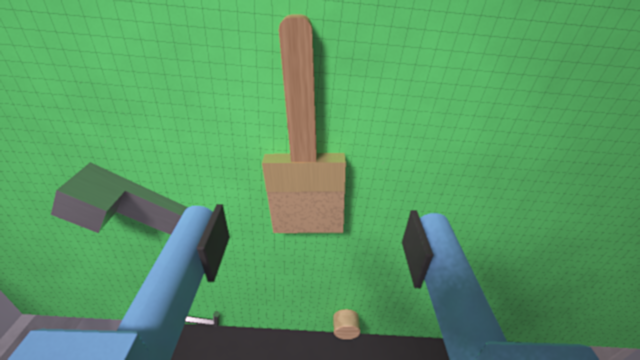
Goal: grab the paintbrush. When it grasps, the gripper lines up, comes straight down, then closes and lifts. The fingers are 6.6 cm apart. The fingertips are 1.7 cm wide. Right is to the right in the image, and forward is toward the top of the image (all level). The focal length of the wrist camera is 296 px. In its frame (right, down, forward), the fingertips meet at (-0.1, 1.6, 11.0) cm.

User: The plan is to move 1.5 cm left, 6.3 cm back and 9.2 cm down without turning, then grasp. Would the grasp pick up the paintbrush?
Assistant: No

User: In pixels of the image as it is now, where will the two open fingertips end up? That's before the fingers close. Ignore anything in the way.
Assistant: (255, 196) and (343, 199)

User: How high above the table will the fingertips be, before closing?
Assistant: 1.9 cm

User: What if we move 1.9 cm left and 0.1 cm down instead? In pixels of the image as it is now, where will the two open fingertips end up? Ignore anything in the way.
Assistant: (177, 219) and (354, 224)

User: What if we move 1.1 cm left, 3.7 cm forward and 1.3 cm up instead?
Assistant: (145, 152) and (396, 160)
